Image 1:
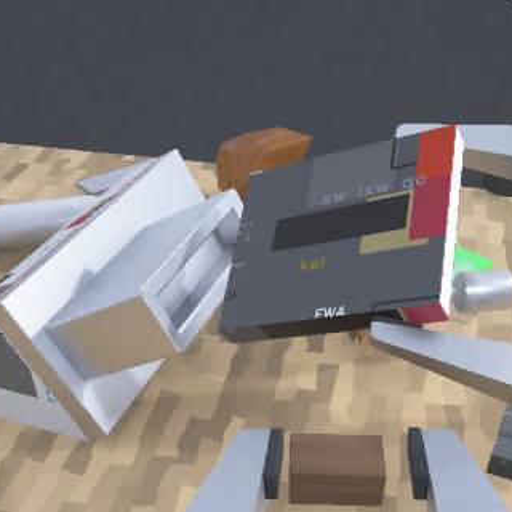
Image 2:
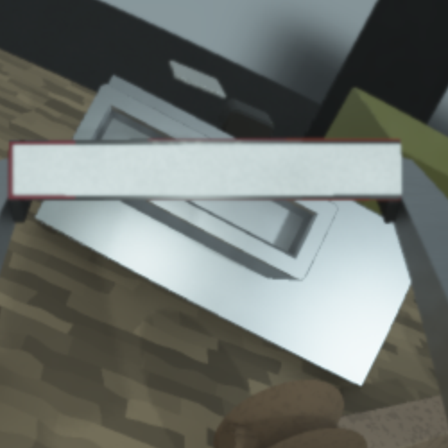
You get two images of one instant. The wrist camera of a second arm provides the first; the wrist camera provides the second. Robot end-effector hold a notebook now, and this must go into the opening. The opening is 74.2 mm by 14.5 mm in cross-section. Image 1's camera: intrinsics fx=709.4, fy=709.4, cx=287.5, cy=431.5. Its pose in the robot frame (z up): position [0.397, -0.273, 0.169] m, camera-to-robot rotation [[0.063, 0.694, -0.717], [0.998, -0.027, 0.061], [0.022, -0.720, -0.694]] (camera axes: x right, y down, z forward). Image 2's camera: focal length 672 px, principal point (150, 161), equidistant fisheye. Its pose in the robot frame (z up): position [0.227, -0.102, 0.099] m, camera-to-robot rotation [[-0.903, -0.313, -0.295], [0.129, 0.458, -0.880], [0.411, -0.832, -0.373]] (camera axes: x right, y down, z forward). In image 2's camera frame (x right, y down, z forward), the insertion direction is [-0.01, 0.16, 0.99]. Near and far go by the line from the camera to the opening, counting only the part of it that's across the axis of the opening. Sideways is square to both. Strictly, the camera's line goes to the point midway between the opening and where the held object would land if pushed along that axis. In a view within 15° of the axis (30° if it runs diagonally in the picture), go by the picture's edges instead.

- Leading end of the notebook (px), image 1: (241, 256)
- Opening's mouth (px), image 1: (210, 263)
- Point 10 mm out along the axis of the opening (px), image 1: (229, 256)
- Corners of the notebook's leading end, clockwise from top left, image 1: (249, 173), (263, 191), (232, 344), (216, 330)
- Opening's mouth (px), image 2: (202, 181)
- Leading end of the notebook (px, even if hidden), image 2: (204, 179)
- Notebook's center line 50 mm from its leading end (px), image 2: (204, 174)
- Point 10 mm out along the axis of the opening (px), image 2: (206, 177)
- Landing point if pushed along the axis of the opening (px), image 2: (200, 185)
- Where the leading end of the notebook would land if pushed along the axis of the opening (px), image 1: (211, 267)
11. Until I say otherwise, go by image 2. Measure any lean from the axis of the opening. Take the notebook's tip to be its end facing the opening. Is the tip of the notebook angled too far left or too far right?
Too far right
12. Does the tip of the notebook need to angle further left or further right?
Further left
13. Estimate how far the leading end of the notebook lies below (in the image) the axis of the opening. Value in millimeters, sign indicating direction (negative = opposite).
+1
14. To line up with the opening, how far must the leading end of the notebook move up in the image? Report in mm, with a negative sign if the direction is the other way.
+1
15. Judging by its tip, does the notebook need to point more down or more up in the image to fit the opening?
down
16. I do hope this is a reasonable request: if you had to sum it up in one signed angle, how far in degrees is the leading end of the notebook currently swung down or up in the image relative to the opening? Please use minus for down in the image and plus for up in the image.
+7°
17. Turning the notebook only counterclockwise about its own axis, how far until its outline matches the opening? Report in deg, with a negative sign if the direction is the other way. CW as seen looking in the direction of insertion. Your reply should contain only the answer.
-28
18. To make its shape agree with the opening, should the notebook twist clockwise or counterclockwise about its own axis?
Clockwise
